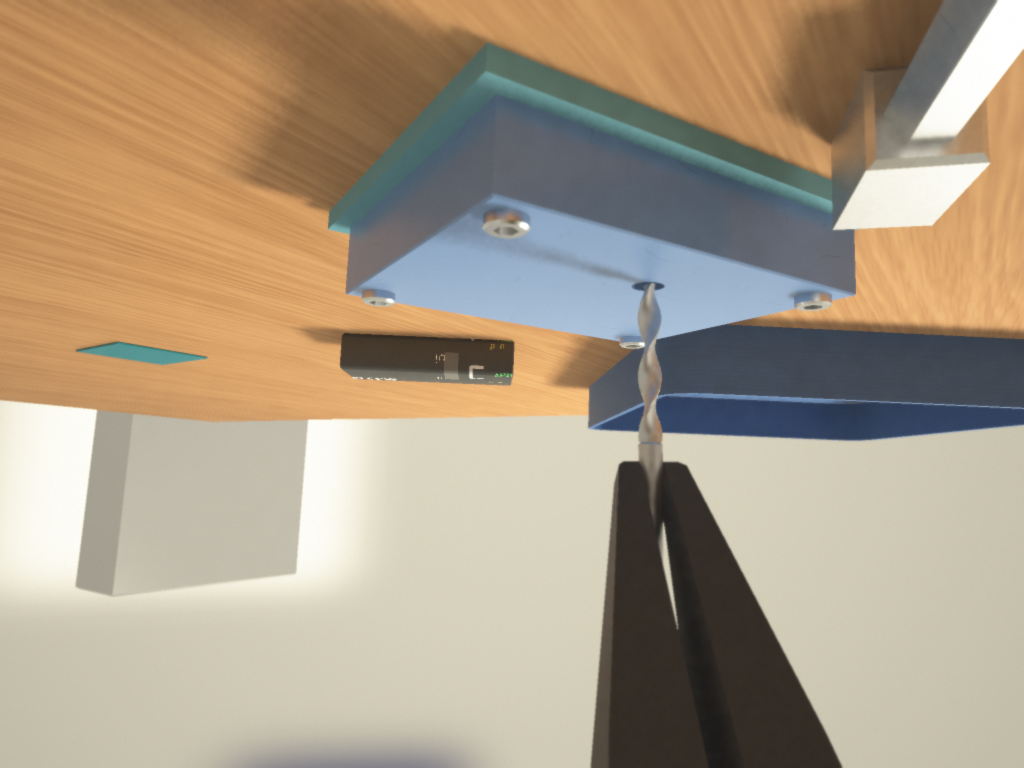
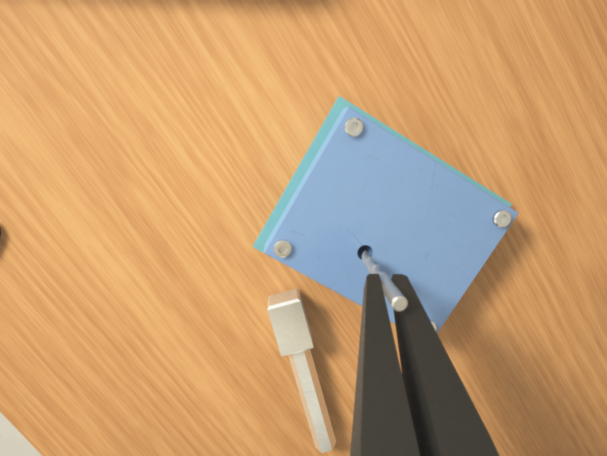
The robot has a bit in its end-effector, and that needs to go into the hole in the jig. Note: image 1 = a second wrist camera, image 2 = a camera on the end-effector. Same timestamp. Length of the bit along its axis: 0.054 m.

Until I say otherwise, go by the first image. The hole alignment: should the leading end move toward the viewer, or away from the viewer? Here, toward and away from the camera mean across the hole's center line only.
Away
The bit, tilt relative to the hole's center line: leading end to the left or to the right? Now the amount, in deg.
1 degree left
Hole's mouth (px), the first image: [647, 286]
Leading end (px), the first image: [649, 285]
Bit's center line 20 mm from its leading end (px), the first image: [650, 391]
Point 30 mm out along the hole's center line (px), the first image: [645, 443]
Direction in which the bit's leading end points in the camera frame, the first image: [0.01, -0.99, 0.11]
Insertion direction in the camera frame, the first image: [0.04, -0.99, 0.14]
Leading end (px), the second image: [365, 255]
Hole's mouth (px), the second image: [365, 252]
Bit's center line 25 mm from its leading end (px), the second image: [378, 273]
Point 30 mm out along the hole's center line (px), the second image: [383, 277]
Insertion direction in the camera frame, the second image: [-0.05, -0.21, 0.98]
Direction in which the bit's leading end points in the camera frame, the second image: [-0.03, -0.18, 0.98]
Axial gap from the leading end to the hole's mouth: 0.2 mm
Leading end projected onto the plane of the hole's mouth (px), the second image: [365, 255]
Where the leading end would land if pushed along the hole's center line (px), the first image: [649, 284]
